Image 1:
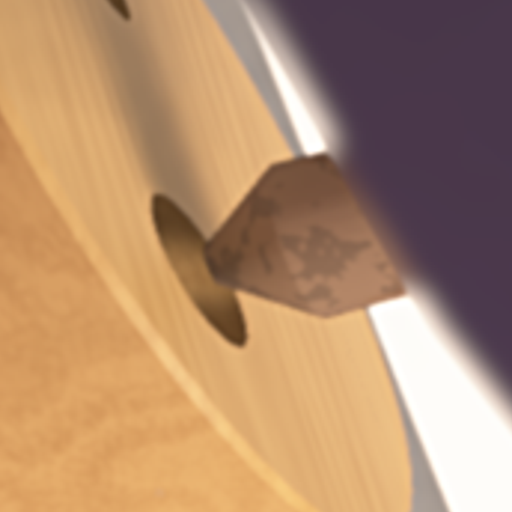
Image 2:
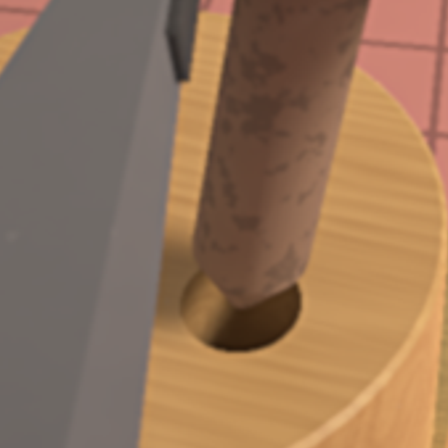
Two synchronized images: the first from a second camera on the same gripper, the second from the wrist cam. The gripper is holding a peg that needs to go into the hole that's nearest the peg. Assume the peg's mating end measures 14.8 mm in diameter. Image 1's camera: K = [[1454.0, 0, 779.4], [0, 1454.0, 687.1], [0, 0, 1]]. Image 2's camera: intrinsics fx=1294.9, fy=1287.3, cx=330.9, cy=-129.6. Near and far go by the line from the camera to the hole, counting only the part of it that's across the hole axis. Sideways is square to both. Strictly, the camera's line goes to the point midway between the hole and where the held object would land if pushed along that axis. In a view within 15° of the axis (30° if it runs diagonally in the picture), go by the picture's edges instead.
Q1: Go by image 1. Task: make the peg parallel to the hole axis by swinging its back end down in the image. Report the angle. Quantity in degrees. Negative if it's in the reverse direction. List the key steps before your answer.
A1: Tip at [212, 265]
10 mm back along its center line: [311, 239]
If it were straight, that would be at [304, 222]
The difference has a component of 18.4 px down in the image
At about 11.26 px/mm, that's 18.4 / 11.26 = 1.6 mm
Its back end leans asin(1.6 / 10) = 9° that way, so its tip points up in the image
=> -9
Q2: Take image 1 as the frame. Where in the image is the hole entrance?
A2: [201, 271]
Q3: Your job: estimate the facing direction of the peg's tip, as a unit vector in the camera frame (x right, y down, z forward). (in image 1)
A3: [-0.97, 0.24, 0.03]
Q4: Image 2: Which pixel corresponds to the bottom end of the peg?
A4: [241, 296]
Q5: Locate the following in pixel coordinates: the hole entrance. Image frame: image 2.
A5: [241, 302]
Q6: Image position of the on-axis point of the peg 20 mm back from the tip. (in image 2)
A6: [264, 182]
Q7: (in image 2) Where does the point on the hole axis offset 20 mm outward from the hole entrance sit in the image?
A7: [236, 191]
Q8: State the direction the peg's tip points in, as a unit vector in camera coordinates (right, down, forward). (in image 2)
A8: [-0.17, 0.85, 0.49]
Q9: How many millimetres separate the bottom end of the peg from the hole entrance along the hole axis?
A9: 1.3 mm
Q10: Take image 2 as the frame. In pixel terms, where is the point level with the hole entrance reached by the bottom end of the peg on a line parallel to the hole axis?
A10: [241, 303]
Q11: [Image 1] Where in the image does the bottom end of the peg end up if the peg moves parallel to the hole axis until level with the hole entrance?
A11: [200, 271]
